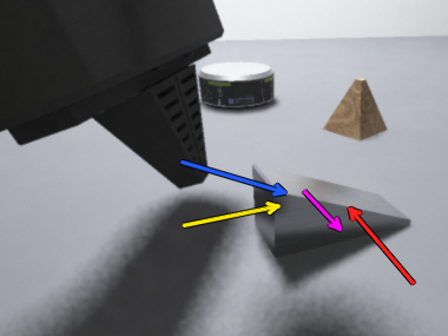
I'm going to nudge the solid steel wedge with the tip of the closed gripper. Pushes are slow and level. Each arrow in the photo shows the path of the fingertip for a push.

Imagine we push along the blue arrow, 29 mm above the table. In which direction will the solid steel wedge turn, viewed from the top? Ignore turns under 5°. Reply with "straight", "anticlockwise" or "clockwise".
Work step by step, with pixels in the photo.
The push goes from (182, 162) to (284, 192).
In the photo, it goes mostly right.
The center of mass is at (315, 209). Projected to the push's height, it's at (316, 182).
The push's line passes below the center of mass.
Pushing right, below the center of mass, turns it counterclockwise.
Answer: anticlockwise
